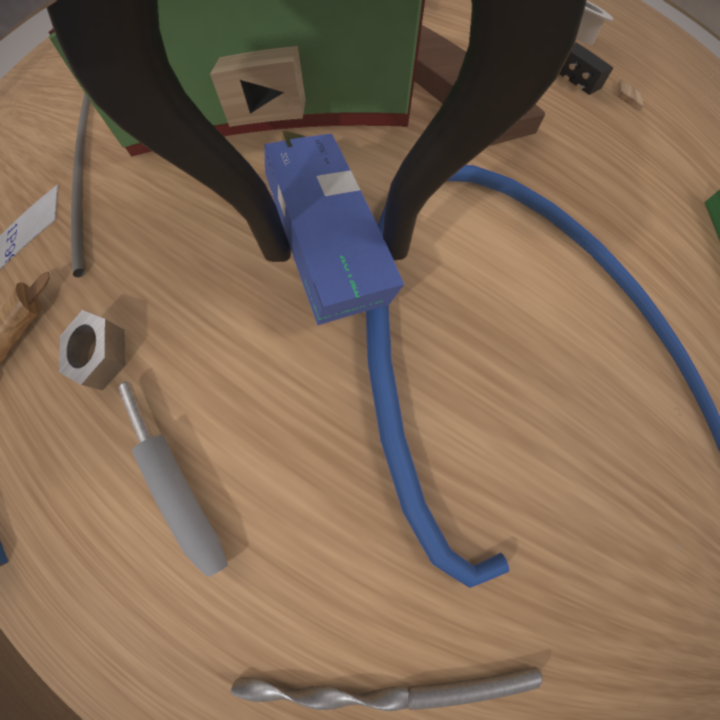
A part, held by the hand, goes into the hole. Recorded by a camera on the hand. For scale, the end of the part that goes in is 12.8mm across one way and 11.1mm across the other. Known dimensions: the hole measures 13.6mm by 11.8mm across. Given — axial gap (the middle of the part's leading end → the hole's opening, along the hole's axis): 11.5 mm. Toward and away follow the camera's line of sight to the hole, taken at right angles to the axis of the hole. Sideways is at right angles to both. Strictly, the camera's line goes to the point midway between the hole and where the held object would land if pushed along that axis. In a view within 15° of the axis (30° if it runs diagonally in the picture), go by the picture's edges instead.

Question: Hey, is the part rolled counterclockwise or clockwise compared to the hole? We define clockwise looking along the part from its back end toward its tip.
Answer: Clockwise

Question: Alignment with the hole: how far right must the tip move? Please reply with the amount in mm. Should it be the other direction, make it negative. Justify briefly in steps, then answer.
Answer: Tip at (290, 136), hole at (257, 95)
Gap along the axis ≈ 11.5 mm
Pushed straight in, it lands at (295, 113)
Its miss has a component of 40.7 px right
Scale that way ≈ 3.36 px/mm
Offset = 40.7 / 3.36 = 12.1 mm
Answer: -12.1

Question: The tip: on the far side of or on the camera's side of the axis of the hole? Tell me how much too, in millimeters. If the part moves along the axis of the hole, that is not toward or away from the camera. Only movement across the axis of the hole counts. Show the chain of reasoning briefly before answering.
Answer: Tip at (290, 136), hole at (257, 95)
Gap along the axis ≈ 11.5 mm
Pushed straight in, it lands at (295, 113)
Its miss has a component of 11.2 px away from the camera
Scale that way ≈ 2.58 px/mm
Offset = 11.2 / 2.58 = 4.3 mm
Answer: Far side, 4.3 mm
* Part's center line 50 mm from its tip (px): (352, 287)
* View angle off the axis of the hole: 36°
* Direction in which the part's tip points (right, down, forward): [-0.35, -0.92, 0.15]
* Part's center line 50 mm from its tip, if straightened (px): (268, 296)
